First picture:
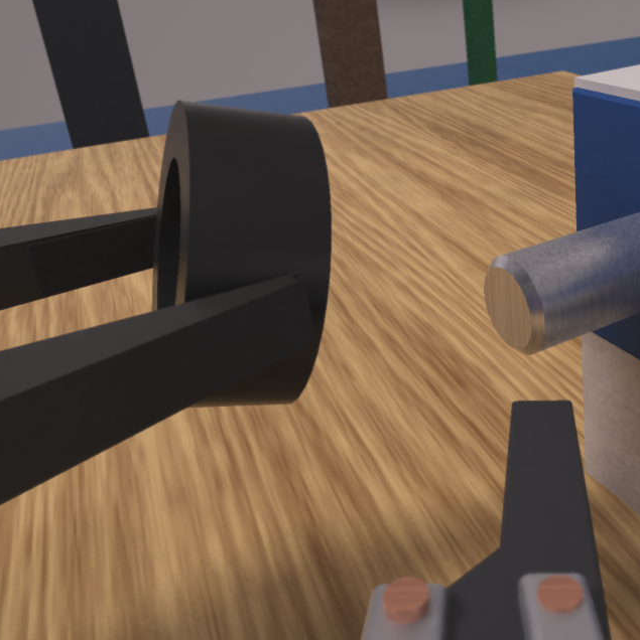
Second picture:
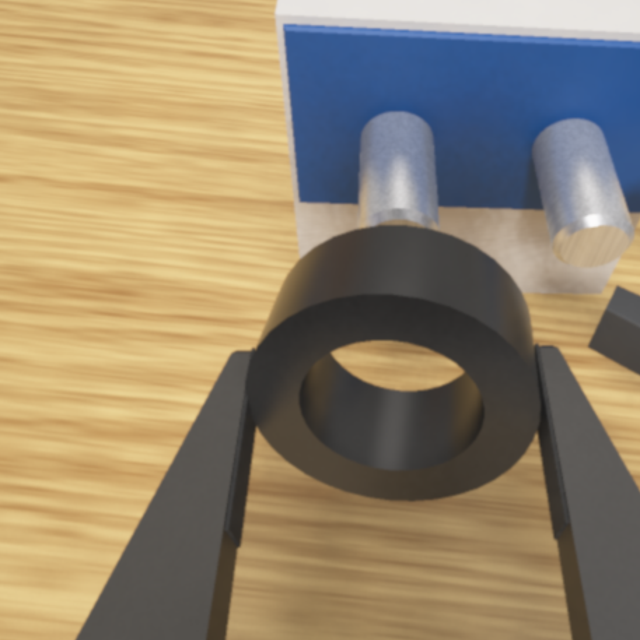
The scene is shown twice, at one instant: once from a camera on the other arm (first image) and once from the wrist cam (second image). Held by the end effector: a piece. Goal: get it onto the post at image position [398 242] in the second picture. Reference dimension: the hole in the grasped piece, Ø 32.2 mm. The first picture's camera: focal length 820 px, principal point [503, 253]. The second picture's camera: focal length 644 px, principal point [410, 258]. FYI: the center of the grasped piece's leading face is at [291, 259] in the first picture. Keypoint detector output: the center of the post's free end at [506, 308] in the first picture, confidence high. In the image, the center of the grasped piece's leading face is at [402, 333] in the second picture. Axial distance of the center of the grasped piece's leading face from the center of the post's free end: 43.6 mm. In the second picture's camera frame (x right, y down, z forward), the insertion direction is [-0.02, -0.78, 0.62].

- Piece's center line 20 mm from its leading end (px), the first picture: [170, 253]
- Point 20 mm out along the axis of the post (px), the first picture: [424, 337]
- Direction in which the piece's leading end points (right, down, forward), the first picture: [0.88, 0.05, 0.47]
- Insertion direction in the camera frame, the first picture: [0.84, -0.26, 0.48]
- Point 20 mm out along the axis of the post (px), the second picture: [399, 302]
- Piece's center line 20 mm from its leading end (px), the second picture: [391, 408]
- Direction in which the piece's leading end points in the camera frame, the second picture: [0.08, -0.56, 0.82]
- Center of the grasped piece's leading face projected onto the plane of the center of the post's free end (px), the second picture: [399, 179]
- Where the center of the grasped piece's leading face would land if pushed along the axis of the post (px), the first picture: [496, 203]

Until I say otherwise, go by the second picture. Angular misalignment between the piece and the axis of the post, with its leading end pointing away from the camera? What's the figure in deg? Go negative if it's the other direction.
17

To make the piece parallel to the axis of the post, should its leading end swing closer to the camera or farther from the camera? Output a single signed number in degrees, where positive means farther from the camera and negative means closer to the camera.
-17

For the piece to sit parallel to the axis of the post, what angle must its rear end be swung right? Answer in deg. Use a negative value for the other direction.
6

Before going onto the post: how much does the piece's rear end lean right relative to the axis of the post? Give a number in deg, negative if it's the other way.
-6

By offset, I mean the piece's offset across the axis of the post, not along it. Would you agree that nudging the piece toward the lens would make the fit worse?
Yes

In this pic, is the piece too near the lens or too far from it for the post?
Too near
